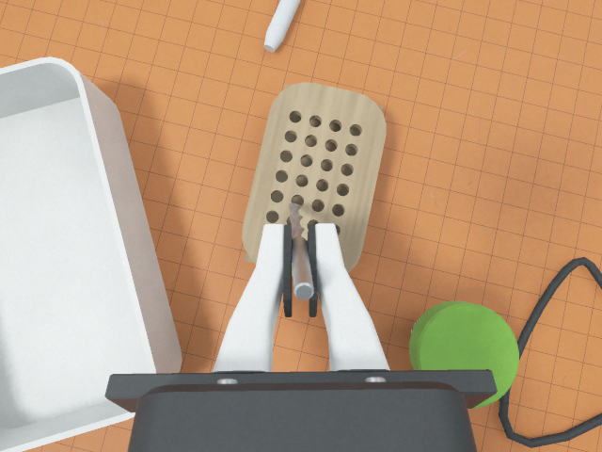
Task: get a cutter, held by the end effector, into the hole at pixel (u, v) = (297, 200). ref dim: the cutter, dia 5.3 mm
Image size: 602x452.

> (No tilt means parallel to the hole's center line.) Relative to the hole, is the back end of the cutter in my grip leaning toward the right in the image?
Yes
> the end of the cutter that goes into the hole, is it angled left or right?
left
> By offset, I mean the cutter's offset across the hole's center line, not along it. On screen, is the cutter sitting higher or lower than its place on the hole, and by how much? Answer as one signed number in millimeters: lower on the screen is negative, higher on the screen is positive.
-3 mm
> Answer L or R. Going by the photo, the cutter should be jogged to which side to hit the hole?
R
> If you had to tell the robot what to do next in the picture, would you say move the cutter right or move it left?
I'd say move it right.
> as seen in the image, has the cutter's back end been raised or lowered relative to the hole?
it's been lowered.
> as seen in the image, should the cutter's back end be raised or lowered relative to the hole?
it should be raised.
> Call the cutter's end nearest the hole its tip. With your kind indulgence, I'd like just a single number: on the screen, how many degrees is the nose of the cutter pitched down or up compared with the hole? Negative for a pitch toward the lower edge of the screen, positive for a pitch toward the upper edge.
+25.8°
